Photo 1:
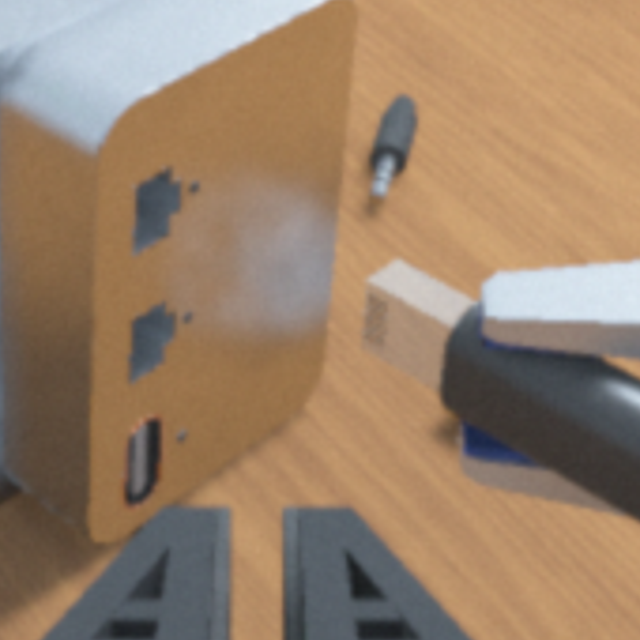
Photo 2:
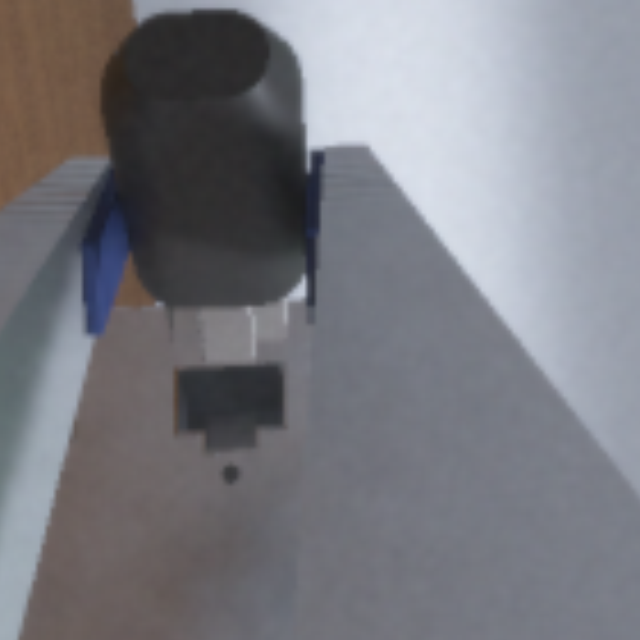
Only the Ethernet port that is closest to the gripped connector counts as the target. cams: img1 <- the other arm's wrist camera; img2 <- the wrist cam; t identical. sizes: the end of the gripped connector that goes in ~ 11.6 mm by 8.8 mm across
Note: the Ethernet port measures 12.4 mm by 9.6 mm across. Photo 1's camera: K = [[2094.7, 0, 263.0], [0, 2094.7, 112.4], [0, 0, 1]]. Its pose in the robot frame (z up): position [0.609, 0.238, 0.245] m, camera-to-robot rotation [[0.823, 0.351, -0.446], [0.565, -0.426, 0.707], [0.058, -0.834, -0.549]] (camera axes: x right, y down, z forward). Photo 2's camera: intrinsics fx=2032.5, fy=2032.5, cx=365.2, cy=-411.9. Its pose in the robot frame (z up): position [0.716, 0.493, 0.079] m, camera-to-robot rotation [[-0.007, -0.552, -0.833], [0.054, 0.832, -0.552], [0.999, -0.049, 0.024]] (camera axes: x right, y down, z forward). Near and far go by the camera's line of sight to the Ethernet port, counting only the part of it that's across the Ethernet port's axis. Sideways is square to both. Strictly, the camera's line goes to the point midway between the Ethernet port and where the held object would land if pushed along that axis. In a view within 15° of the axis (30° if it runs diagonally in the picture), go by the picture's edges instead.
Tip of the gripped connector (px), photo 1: x=378, y=302
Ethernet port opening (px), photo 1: x=152, y=211
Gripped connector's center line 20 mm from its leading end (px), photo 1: x=496, y=369
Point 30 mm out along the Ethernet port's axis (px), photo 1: x=307, y=304
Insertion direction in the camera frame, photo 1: [-0.74, -0.40, 0.53]
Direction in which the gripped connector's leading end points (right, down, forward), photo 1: [-0.75, -0.39, 0.54]
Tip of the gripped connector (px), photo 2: x=230, y=310
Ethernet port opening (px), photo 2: x=230, y=398
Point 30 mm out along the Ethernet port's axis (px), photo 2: x=212, y=298
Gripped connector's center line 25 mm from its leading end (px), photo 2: x=217, y=207
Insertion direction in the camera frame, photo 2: [0.01, 0.65, 0.76]
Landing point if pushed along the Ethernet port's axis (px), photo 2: x=251, y=438
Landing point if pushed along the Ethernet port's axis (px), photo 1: x=175, y=184

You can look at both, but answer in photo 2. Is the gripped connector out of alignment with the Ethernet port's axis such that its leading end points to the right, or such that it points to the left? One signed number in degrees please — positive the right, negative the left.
-1

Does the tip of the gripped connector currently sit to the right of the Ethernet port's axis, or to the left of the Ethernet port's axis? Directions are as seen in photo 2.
Right

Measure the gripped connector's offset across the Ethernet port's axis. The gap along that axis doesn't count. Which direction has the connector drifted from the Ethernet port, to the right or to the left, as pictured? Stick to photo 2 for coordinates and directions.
It has drifted to the right.

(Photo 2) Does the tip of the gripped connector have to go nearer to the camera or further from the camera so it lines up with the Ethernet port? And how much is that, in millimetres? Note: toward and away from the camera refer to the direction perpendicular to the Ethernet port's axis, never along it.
5 mm further

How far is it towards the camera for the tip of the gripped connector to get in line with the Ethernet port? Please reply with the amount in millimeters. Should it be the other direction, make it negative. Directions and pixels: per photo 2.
-5

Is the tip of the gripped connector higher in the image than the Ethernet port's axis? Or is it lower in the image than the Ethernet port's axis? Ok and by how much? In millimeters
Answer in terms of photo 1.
5 mm higher
